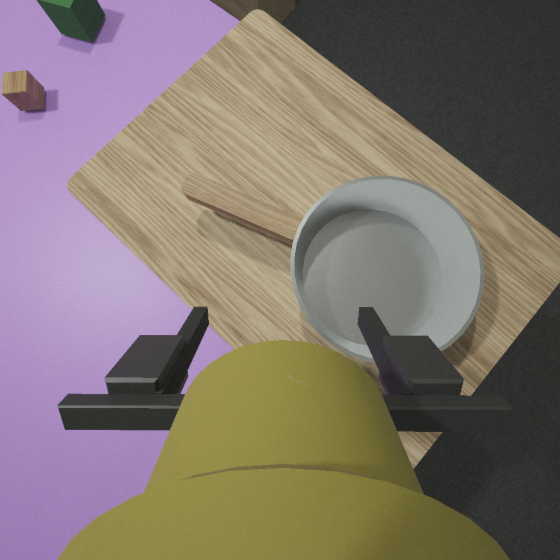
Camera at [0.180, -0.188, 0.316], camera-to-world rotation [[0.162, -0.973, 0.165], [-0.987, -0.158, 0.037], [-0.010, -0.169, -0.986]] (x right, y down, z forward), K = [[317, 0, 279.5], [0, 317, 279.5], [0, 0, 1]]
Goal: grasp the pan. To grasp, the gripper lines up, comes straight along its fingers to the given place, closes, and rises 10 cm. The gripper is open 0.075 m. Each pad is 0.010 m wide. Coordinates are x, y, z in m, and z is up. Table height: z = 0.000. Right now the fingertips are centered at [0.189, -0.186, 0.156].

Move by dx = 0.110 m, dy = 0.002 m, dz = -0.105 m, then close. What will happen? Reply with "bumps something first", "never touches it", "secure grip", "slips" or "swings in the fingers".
slips

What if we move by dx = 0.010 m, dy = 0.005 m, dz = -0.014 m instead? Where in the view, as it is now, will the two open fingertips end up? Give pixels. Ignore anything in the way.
[208, 297] and [345, 297]

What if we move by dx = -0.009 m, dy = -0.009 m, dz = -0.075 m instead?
[241, 335] and [344, 335]

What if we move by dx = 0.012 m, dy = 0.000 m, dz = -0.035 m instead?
[225, 299] and [347, 299]

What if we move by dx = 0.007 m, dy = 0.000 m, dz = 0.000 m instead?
[211, 302] and [359, 302]

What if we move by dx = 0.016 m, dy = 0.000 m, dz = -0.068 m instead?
[234, 298] and [338, 298]

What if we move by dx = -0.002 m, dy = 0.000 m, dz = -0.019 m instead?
[215, 320] and [350, 321]

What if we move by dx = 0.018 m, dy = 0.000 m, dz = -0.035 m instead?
[227, 289] and [348, 289]

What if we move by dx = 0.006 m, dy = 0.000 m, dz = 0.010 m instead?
[205, 302] and [363, 302]
